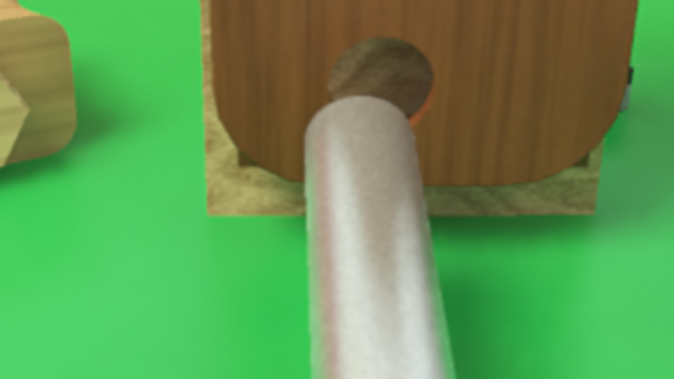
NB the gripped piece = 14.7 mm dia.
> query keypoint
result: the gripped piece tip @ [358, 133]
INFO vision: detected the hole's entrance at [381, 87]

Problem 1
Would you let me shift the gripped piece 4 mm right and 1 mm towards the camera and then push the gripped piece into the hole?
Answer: No. Swing the gripped piece's tail end 9° towards the camera, pivoting on its tip. Then make that move, and guide it straight in.
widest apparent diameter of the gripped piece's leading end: 78 px
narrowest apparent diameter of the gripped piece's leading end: 64 px
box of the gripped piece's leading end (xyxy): [319, 101, 397, 165]
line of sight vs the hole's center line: 23°
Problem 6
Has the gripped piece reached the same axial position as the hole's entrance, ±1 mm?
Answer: no
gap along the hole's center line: 13 mm
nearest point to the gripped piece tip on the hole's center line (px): [389, 122]
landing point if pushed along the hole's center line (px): [353, 97]
